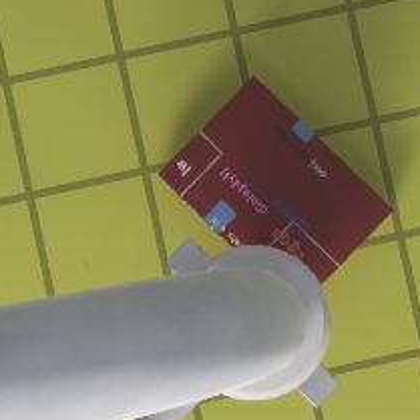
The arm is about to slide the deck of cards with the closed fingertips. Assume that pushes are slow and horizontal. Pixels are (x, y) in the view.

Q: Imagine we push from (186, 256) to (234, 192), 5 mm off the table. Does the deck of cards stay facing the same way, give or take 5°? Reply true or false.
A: false
